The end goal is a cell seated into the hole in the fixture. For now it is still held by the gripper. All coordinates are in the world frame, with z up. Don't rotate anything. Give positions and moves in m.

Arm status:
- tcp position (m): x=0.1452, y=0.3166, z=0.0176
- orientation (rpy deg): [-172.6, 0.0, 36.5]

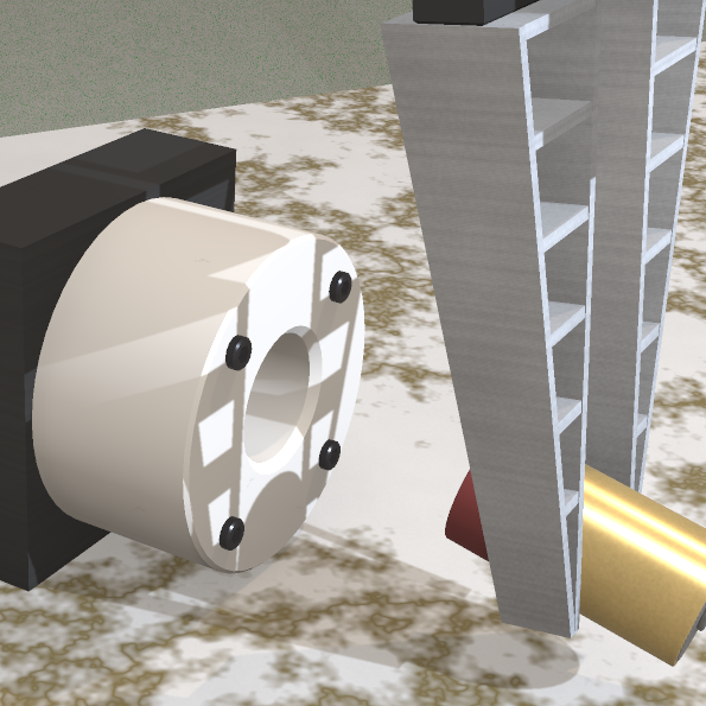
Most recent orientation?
[-172.6, 0.0, 36.5]
